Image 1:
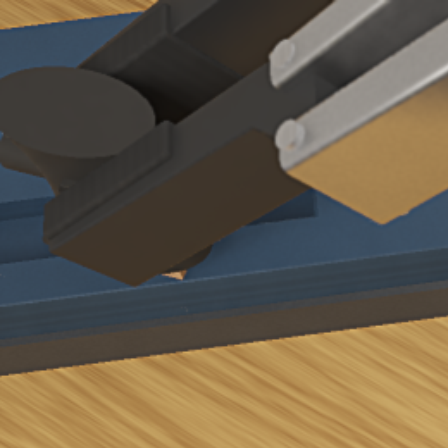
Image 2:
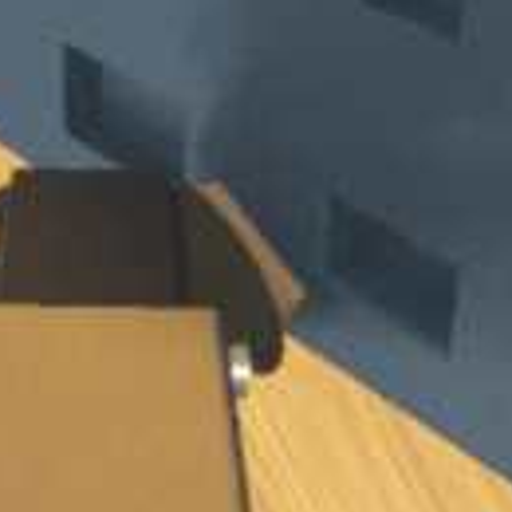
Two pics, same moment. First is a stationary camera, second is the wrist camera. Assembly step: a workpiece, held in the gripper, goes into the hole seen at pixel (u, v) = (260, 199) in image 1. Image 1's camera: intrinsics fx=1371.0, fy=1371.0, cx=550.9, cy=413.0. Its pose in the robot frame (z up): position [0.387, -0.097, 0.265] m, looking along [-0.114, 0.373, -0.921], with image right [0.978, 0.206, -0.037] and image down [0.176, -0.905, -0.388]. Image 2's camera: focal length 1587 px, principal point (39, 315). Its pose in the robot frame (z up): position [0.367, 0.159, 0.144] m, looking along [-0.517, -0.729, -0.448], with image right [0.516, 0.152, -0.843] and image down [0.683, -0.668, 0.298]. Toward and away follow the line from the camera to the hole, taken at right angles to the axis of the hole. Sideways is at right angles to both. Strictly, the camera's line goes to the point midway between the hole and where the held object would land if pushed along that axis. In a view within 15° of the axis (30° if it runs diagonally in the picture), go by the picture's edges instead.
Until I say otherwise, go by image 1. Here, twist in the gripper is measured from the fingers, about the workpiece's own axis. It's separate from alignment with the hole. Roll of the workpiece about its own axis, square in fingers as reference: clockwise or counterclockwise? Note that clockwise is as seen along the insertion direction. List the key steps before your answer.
Across its tip, its midline runs from (138, 268) to (156, 231)
Square in the fingers, that would run from (147, 268) to (147, 231)
So it's rolled about 25° clockwise
=> Clockwise

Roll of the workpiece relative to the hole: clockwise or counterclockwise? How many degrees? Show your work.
Across its tip, its midline runs from (138, 268) to (156, 231)
Matched to the hole, that would run from (147, 268) to (147, 231)
So it's rolled about 25° clockwise
=> Clockwise, 25°
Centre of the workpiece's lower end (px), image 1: (147, 249)
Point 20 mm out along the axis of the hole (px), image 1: (235, 143)
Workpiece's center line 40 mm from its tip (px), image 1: (79, 128)
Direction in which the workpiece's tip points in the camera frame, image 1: [0.03, 0.42, 0.91]
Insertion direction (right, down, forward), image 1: [0.04, 0.39, 0.92]
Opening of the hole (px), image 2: (383, 272)
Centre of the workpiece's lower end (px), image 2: (251, 260)
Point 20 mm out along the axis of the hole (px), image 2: (247, 324)
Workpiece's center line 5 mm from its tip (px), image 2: (220, 270)
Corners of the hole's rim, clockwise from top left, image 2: (324, 198), (454, 270), (445, 350), (319, 274)
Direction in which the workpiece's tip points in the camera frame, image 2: [0.84, -0.27, 0.47]
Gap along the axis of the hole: 0.4 mm
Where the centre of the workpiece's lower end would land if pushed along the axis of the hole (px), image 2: (253, 259)
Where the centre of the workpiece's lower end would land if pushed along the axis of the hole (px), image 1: (148, 250)
